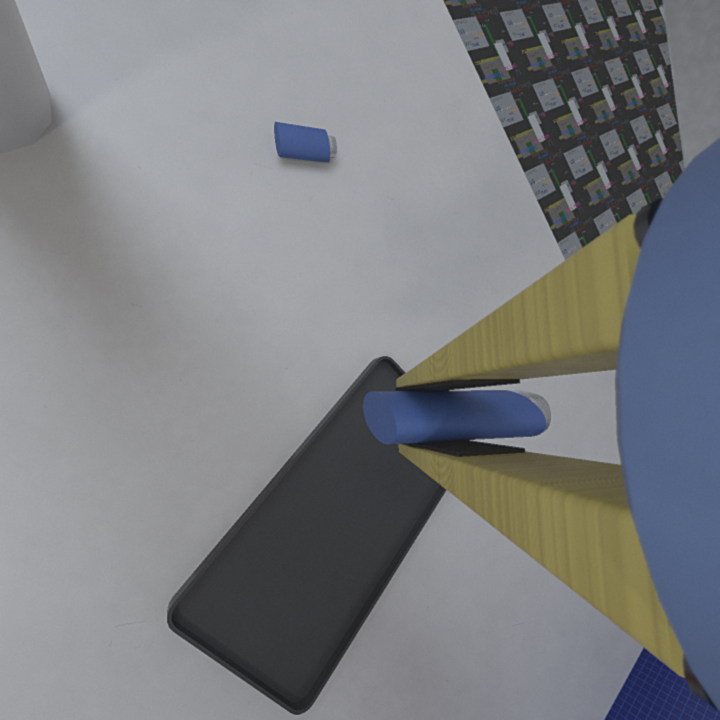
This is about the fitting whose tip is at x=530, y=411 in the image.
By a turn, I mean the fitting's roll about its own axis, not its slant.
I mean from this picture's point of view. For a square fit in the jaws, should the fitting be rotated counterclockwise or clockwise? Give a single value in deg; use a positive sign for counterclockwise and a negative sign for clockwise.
13
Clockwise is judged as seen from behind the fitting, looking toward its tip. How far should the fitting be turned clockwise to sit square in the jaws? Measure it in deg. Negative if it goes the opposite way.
-13
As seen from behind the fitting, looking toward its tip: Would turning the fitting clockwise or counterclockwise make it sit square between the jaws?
counterclockwise
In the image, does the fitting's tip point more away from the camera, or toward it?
away
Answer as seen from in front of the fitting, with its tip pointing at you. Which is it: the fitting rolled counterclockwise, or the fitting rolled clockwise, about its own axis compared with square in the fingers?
counterclockwise
